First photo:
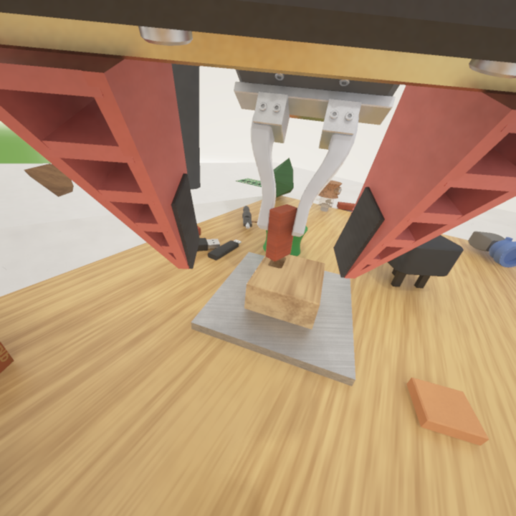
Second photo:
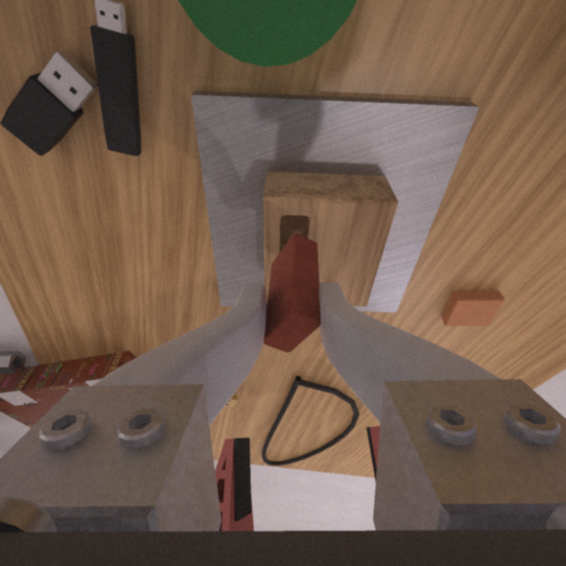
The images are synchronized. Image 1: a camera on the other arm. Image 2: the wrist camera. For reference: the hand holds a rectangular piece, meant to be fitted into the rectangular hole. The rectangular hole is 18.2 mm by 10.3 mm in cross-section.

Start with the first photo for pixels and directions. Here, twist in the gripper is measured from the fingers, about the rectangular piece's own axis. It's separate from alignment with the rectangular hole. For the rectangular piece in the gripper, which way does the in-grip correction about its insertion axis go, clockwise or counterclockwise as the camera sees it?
counterclockwise
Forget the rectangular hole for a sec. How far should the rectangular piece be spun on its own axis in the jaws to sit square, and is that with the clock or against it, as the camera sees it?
32 degrees against the clock
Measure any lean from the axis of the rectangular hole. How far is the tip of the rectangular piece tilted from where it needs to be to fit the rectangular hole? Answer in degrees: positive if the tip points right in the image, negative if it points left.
+2°
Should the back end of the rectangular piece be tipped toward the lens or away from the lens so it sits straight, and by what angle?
Away from the lens, 2°
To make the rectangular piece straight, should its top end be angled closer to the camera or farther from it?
It should be angled farther from the camera.
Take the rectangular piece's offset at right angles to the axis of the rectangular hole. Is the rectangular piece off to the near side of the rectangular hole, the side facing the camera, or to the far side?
near
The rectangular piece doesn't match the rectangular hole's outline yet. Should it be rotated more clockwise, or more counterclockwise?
It should be rotated more counterclockwise.
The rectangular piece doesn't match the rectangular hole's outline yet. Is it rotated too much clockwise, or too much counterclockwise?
It's rotated too much clockwise.
